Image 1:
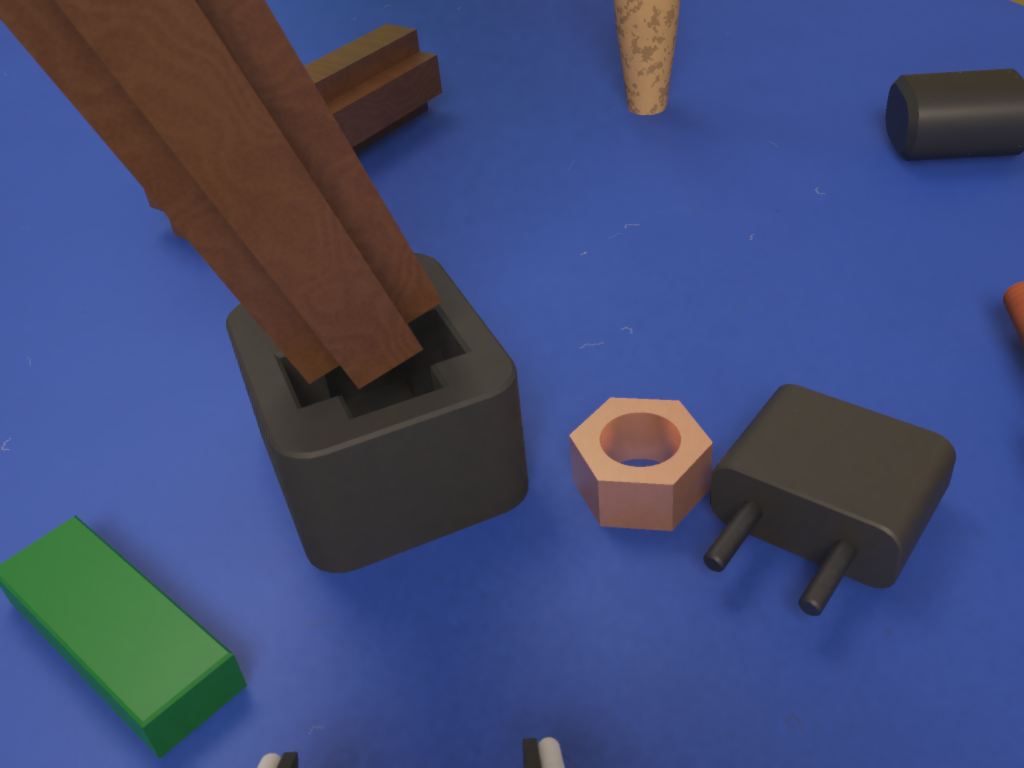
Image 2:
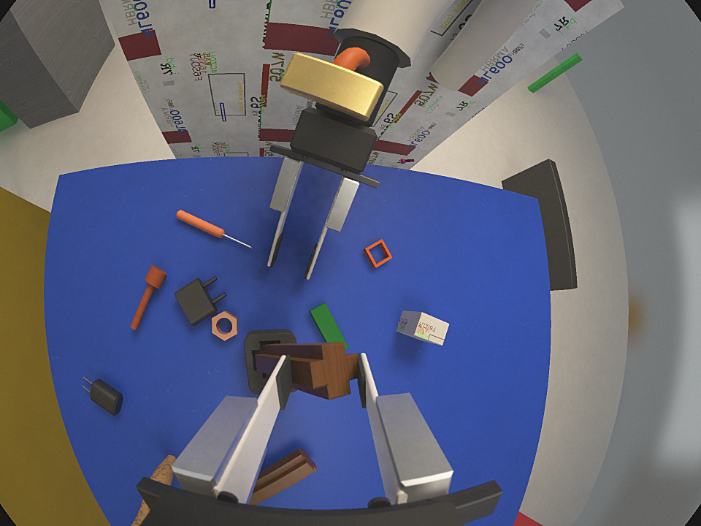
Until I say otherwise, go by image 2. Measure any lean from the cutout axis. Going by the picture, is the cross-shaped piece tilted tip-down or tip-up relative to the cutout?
tip-down
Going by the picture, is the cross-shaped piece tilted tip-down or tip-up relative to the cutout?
tip-down
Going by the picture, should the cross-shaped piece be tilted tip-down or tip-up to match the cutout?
tip-up
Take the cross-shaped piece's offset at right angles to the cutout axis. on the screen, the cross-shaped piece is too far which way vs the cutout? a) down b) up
b
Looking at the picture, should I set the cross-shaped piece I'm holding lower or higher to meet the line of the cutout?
lower
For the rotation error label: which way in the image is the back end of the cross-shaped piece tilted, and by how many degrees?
Right, 18°
